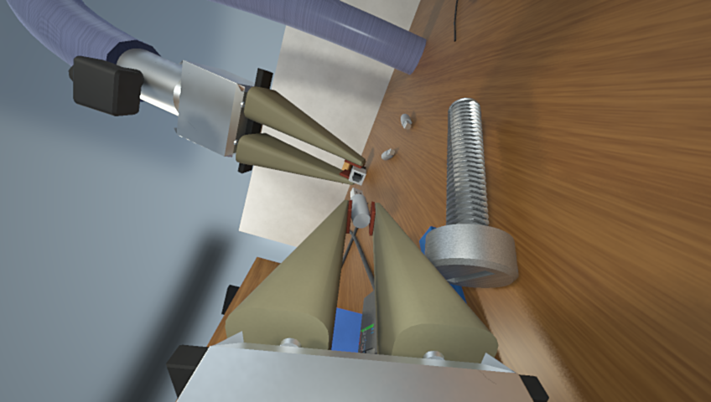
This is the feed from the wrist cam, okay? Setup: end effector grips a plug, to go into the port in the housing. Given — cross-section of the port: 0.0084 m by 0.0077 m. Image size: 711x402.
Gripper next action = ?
Tilt the plug's back end 9° to the left and 9° nearer to the camera, pivoting on its tip. Turn it 5° anticlockwise, as seen from its back end. Shift the plug 6 mm nearer to the camera. Then push it straight in.

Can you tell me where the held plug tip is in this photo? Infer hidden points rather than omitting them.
(355, 192)

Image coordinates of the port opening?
(357, 177)

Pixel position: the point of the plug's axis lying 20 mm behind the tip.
(358, 207)

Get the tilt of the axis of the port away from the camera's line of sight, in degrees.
18

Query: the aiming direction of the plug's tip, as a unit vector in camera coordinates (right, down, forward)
[-0.11, -0.55, 0.83]

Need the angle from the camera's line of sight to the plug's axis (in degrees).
32

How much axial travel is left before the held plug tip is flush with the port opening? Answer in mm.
Unclear at this size: probably 13 to 34 mm. A closer look would help.

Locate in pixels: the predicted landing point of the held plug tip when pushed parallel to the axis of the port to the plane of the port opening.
(356, 184)
